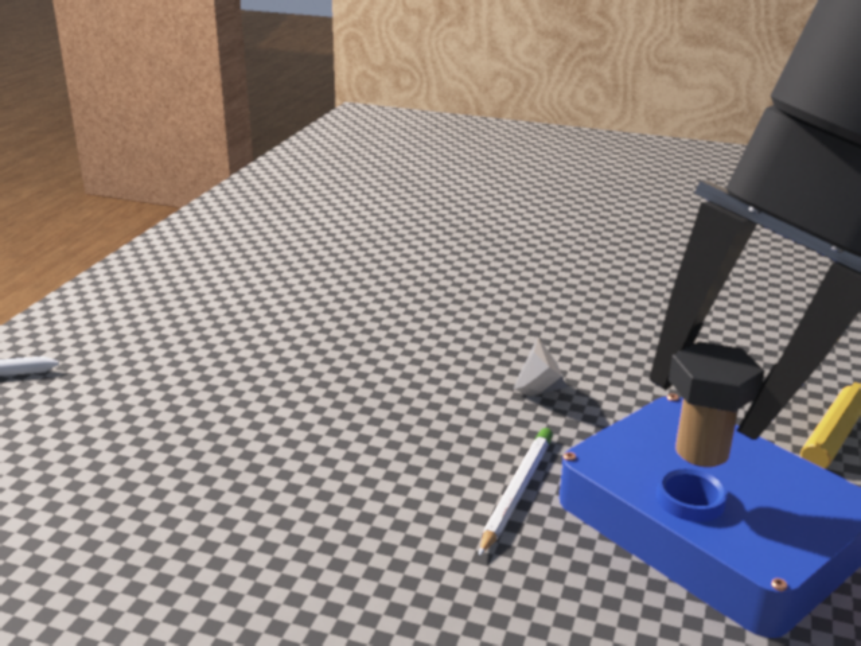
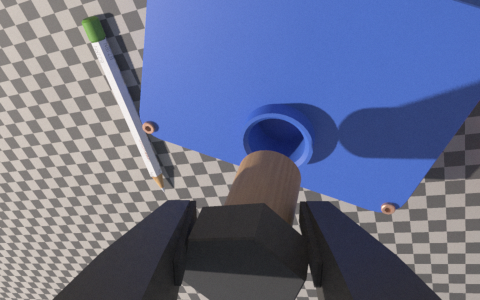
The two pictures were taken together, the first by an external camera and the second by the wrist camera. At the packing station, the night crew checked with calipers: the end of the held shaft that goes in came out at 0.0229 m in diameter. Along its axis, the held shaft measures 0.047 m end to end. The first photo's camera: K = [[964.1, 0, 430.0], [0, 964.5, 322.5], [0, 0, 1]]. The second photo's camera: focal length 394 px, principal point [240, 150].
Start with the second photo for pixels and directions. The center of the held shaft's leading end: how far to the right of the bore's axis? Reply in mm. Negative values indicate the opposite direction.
1.1

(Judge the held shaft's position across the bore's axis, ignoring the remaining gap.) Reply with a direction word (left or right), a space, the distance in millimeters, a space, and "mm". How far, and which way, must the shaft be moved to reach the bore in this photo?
left 1.1 mm

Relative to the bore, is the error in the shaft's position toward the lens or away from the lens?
Toward the lens

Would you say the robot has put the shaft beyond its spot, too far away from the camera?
No
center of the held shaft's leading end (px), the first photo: [701, 454]
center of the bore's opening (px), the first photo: [692, 486]
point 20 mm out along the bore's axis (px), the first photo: [699, 450]
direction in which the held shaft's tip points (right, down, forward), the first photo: [-0.01, 0.88, 0.48]
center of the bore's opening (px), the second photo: [275, 145]
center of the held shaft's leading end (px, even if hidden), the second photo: [270, 172]
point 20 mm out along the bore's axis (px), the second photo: [265, 177]
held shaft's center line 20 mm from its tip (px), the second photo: [259, 211]
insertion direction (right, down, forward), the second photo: [0.24, -0.58, 0.78]
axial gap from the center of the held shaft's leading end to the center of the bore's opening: 17.9 mm
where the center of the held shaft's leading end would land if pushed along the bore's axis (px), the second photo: [278, 144]
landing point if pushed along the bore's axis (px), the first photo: [695, 487]

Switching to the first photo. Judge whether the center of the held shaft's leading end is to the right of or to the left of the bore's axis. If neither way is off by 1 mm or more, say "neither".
right
